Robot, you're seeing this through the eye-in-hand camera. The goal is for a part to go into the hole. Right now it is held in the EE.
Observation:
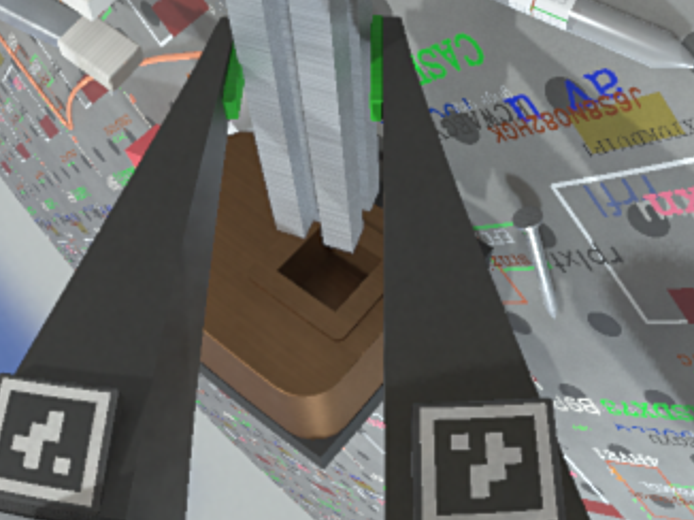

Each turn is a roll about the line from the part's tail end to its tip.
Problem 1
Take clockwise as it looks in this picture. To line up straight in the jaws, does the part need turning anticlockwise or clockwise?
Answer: Anticlockwise
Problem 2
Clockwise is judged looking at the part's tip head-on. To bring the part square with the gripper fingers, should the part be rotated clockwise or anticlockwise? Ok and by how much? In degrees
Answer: Clockwise, 19°
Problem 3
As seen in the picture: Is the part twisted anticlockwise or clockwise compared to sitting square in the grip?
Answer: Clockwise
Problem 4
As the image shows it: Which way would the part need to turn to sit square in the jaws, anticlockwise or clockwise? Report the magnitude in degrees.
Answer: Anticlockwise, 19°
